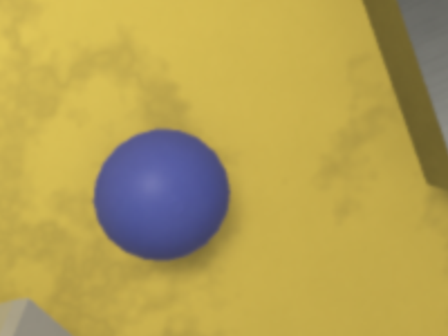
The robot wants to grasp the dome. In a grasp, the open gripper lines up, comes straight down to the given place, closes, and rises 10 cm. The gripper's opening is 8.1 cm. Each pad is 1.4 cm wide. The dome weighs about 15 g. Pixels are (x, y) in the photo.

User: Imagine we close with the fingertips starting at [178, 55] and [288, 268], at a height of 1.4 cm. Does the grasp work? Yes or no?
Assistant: No
